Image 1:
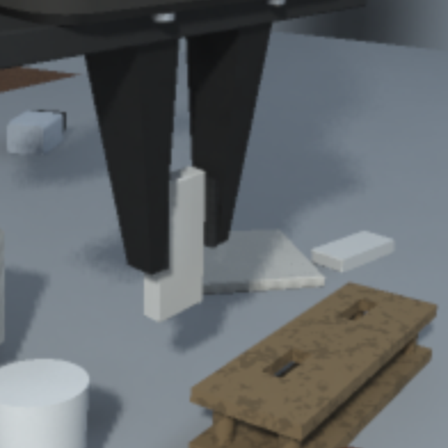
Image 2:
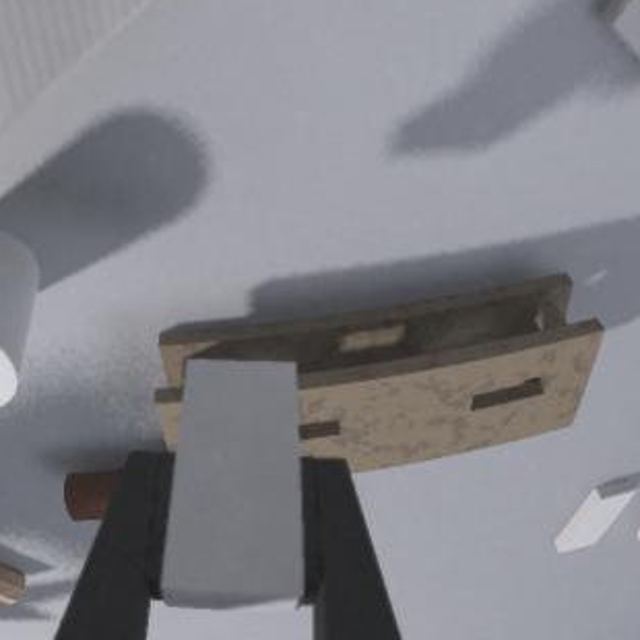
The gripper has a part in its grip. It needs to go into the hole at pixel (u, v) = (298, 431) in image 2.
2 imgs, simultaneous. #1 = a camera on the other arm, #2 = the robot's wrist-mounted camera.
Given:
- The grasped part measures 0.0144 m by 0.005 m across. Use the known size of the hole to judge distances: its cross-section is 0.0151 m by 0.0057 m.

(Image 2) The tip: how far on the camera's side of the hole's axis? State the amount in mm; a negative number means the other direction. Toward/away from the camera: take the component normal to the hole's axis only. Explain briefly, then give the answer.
Image 2: tip at (241, 370), hole at (298, 431)
Image 1: tip at (173, 309), hole at (287, 362)
Let g be the gap along the axis, d the offset away from image 2's camera, and s the offset to the right in image 2
s ≈ -7.6 mm
In image 2 it looks -9.5 mm out along the axis: 0.8 g + 0.6 d + 0.02 s = -9.5
In image 1 it looks -27.8 mm across the axis (right is positive): 0.89 d + 0.46 s = -27.8
Solving: g = 8.8 mm, d = -27.3 mm
=> 27.3
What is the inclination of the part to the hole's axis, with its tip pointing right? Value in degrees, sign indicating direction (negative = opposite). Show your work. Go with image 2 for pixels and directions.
Tip at (241, 370)
30 mm back along its center line: (233, 572)
If it were straight, that would be at (255, 567)
The difference has a component of 23.3 px left
At about 9.48 px/mm, that's 23.3 / 9.48 = 2.5 mm
Its back end leans asin(2.5 / 30) = 5° that way, so its tip points right
=> 5
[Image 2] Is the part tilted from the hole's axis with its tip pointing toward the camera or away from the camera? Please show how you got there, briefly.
If it were straight, the part would be seen about 47° from end-on
It's seen about 50° from end-on
Its back end leans 50 - 47 = 3° away from the camera, so its tip points toward the camera
=> toward
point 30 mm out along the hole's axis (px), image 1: (296, 242)
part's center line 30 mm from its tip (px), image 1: (174, 191)
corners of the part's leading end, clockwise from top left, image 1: (147, 317), (187, 297), (199, 302), (159, 322)
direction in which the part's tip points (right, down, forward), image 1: [-0.08, 0.93, 0.37]
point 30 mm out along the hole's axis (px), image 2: (320, 583)
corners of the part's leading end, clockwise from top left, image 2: (191, 358), (291, 362), (289, 380), (192, 377)
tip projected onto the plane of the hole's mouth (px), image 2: (238, 326)
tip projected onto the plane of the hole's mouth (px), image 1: (172, 343)
